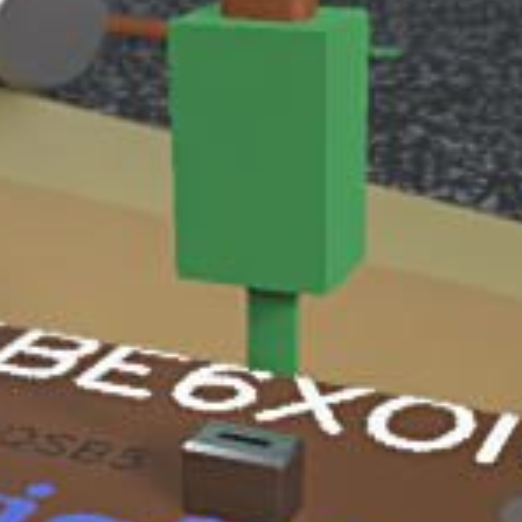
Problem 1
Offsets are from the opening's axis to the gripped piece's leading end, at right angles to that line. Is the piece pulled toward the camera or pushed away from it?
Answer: pulled

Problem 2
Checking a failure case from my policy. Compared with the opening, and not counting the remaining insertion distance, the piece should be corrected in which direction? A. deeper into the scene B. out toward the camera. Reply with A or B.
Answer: A

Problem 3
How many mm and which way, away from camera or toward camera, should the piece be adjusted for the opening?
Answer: 2.4 mm away from the camera.

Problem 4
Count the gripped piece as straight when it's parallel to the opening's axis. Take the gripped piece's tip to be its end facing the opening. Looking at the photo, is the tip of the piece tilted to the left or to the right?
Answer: To the right.

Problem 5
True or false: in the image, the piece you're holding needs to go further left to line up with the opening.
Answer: True

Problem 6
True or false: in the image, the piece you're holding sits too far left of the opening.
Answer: False
